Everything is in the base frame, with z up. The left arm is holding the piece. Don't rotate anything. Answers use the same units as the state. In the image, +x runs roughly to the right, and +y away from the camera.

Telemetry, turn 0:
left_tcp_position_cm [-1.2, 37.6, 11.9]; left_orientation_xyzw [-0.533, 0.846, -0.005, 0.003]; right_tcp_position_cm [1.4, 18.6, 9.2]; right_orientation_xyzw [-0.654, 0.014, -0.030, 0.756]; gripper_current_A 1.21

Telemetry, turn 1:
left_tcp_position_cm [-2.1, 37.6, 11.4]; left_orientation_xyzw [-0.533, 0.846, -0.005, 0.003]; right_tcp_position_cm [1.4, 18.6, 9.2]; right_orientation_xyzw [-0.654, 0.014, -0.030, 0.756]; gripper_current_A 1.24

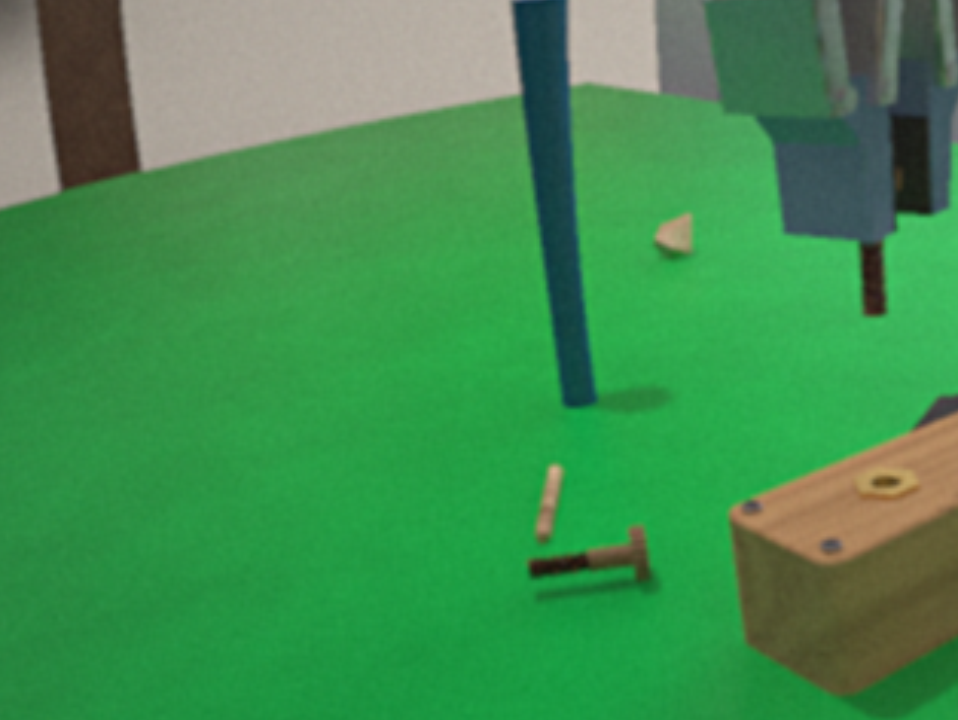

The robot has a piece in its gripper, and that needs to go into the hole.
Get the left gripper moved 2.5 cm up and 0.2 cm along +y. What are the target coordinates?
[-2.1, 37.8, 13.9]
